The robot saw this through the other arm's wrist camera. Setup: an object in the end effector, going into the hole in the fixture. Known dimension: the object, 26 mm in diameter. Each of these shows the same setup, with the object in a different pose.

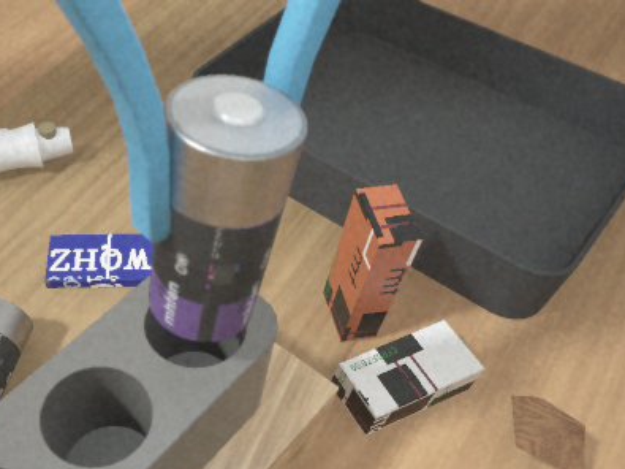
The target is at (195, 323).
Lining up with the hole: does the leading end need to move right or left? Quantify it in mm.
1.3 mm left

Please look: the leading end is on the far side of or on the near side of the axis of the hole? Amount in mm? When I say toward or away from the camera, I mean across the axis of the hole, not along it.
2.1 mm to the near side

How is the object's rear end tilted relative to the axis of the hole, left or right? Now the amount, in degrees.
6° right

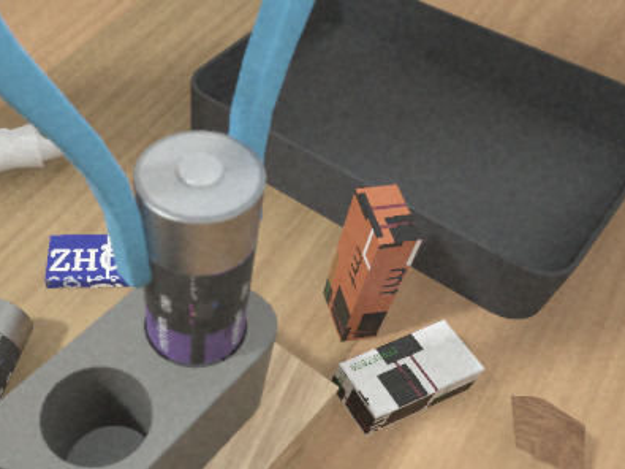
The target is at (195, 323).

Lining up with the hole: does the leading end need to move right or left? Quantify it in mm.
0.0 mm

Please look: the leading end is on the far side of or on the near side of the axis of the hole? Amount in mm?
0.0 mm

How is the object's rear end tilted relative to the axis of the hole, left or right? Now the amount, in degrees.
0°

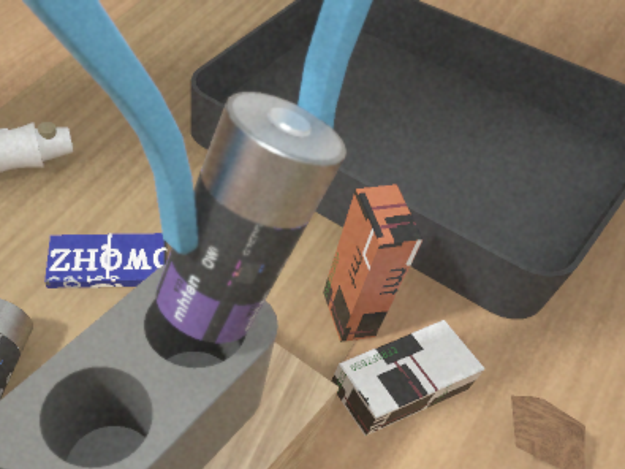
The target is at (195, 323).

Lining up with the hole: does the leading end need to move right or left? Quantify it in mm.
2.0 mm left

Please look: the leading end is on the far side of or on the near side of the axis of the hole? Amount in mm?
0.7 mm to the far side

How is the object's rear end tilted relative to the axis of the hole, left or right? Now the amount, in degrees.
18° right

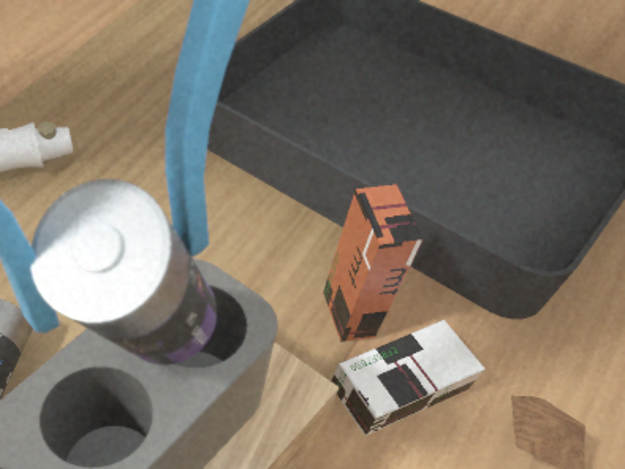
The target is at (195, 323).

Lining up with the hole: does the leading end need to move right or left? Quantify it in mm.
7.5 mm right

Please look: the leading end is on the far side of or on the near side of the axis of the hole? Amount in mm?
1.8 mm to the near side

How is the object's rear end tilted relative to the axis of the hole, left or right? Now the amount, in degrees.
12° left

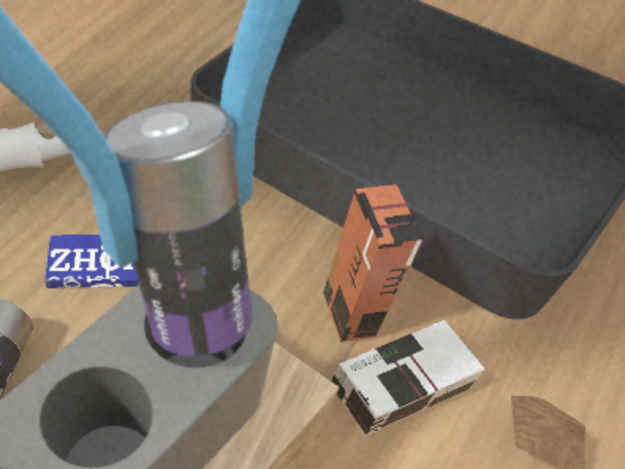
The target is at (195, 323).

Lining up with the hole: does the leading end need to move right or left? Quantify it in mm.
1.5 mm left

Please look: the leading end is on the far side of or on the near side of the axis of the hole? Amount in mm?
3.4 mm to the near side

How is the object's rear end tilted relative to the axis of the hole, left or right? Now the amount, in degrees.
10° left

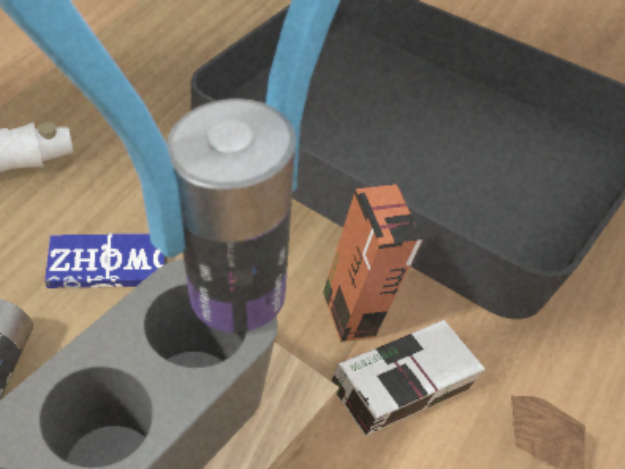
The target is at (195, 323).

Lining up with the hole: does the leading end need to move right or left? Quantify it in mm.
10.6 mm left

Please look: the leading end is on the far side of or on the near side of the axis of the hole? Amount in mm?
9.9 mm to the far side

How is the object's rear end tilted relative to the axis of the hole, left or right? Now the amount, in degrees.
6° left

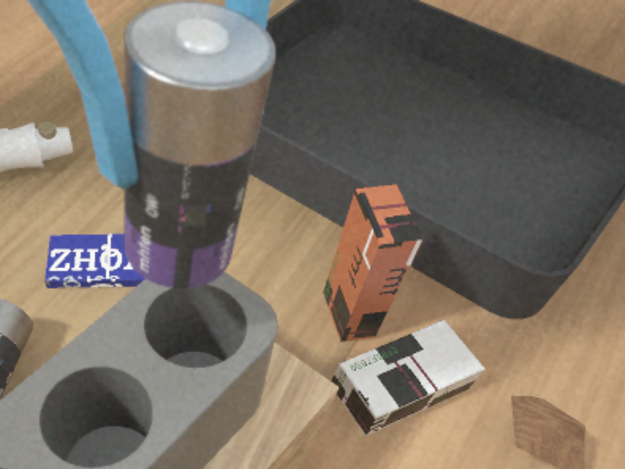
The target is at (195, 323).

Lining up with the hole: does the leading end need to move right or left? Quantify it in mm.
4.5 mm right

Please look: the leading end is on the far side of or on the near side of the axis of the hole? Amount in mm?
6.9 mm to the far side

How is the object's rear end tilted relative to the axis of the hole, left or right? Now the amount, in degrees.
5° right

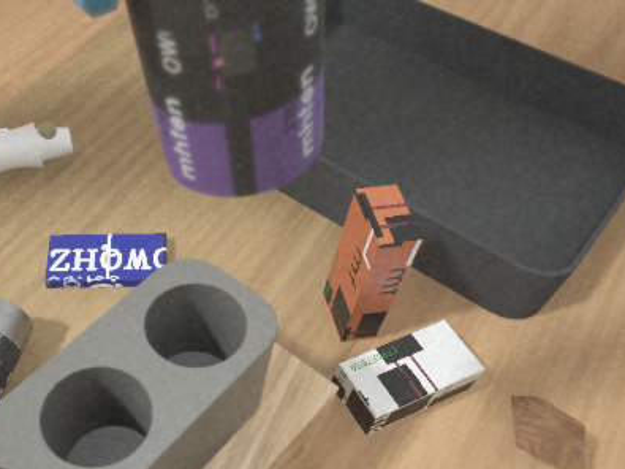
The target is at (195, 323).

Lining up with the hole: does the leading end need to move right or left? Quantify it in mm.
7.4 mm left

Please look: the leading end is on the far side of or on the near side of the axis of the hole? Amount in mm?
9.4 mm to the near side

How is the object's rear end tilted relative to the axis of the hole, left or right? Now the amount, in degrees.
11° left
